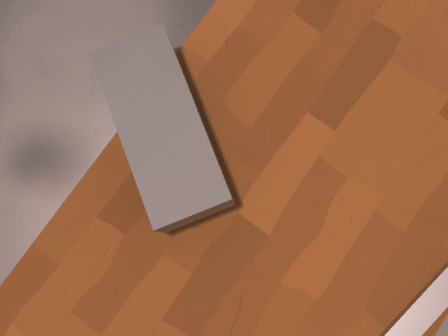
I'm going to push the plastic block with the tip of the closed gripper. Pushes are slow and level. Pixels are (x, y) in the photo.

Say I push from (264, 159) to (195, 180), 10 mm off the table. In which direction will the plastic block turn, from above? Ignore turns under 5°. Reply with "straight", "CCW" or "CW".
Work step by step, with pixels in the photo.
In the photo, it goes mostly left.
The center of mass is at (164, 130). Projected to the push's height, it's at (167, 134).
The push's line passes below the center of mass.
Pushing left, below the center of mass, turns it clockwise.
Answer: CW
